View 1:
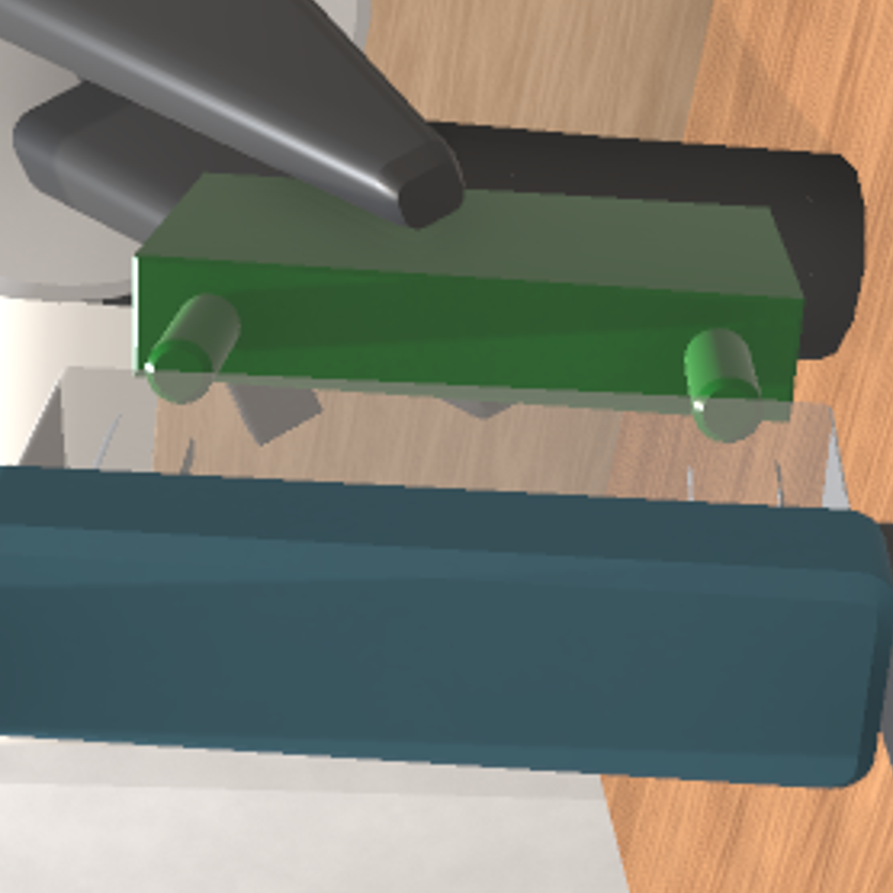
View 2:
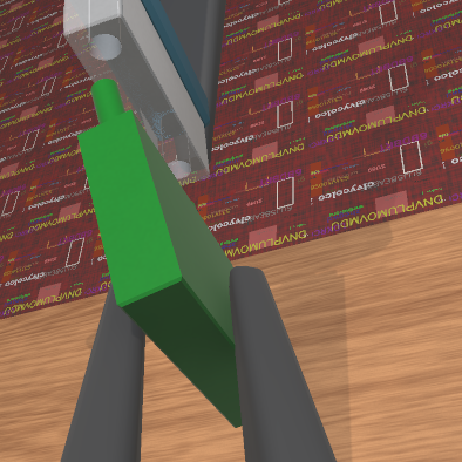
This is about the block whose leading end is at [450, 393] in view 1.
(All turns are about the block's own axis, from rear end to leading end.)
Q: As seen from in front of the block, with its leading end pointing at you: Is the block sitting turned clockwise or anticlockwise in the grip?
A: Clockwise
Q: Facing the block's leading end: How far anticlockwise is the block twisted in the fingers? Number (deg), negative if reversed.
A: -23
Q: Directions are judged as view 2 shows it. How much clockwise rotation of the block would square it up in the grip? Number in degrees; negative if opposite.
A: 23
